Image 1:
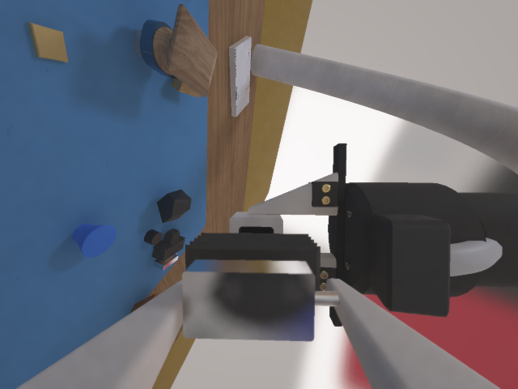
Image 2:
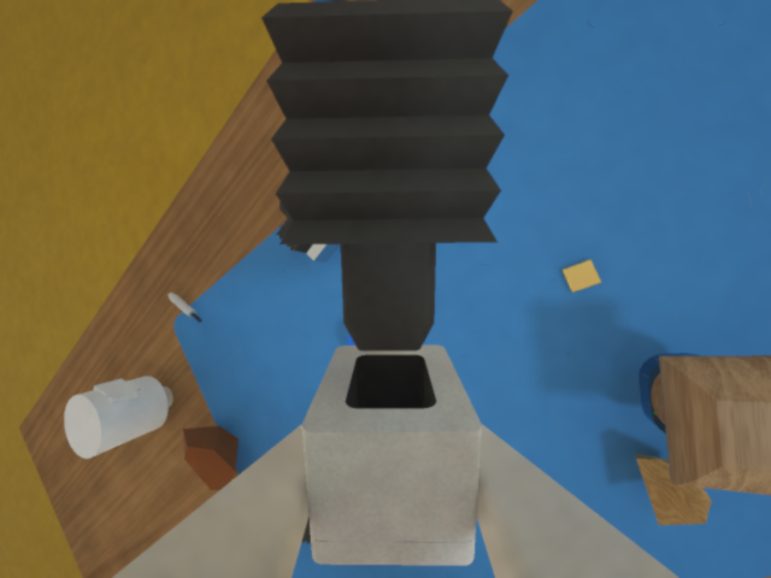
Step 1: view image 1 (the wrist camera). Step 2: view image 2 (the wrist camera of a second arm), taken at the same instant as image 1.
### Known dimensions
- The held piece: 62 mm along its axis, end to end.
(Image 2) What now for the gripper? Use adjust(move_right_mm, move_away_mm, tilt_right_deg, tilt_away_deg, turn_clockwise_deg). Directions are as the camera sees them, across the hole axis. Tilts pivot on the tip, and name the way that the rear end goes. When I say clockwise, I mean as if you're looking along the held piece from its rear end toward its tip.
adjust(0.2, 0.1, 0, 0, 0)
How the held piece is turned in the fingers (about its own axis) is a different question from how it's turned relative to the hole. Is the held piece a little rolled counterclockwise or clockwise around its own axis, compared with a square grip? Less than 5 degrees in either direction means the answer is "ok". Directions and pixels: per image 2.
ok
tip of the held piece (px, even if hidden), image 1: (255, 243)
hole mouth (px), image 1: (256, 239)
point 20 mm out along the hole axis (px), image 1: (254, 249)
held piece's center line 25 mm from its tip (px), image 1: (253, 259)
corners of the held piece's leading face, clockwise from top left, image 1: (242, 234), (269, 234), (269, 253), (242, 253)
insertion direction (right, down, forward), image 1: [0.03, -0.05, 1.00]
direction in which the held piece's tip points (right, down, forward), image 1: [0.03, -0.04, 1.00]
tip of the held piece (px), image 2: (388, 335)
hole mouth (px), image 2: (390, 376)
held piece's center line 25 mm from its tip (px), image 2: (388, 210)
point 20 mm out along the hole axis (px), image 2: (389, 284)
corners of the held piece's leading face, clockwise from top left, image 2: (364, 323), (413, 323), (421, 351), (356, 351)
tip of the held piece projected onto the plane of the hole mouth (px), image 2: (389, 377)
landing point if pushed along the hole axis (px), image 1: (256, 239)
